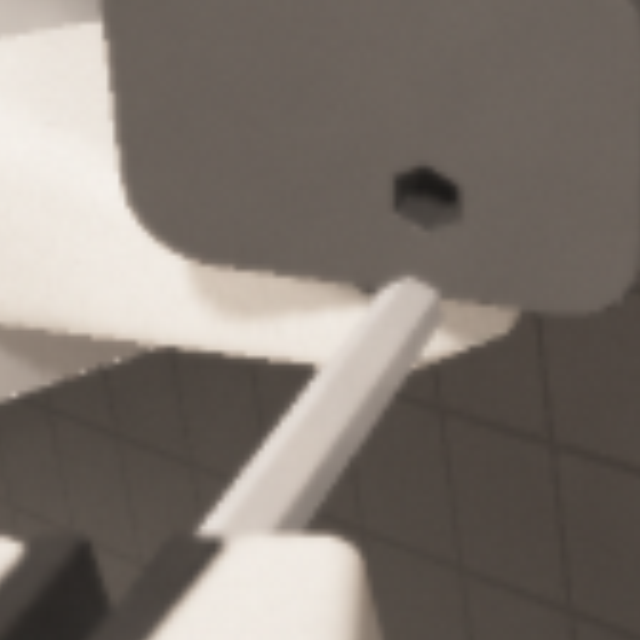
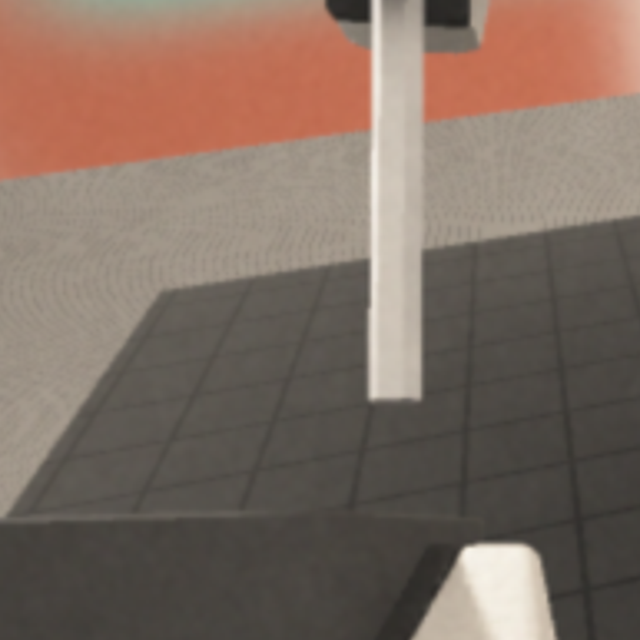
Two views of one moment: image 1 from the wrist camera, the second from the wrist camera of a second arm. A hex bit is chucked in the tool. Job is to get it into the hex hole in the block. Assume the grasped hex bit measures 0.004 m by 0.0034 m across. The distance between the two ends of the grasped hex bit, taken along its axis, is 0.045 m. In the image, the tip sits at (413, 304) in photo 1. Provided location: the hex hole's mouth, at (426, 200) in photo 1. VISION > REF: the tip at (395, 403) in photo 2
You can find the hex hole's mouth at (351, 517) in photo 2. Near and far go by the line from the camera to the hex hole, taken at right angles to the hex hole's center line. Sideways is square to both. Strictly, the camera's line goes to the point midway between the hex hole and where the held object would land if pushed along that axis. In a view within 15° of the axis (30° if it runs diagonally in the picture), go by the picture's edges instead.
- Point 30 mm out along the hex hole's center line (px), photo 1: (233, 446)
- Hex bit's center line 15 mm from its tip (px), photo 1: (321, 432)
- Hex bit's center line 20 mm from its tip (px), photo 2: (397, 160)
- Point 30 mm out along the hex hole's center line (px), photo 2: (356, 142)
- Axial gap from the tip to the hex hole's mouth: 9.2 mm
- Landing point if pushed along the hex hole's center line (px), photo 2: (394, 517)
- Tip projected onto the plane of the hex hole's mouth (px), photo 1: (459, 239)

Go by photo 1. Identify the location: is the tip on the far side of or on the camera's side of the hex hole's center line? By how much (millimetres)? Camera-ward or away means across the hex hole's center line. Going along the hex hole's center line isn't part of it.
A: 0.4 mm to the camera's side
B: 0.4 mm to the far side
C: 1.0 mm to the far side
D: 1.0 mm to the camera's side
C

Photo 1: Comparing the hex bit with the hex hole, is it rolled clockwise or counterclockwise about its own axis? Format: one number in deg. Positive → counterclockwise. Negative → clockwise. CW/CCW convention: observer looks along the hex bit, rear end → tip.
7

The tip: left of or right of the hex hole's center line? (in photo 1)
Right

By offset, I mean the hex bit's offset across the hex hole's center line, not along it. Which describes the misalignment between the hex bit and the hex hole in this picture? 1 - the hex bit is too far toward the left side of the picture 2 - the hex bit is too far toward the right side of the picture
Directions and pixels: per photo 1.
2
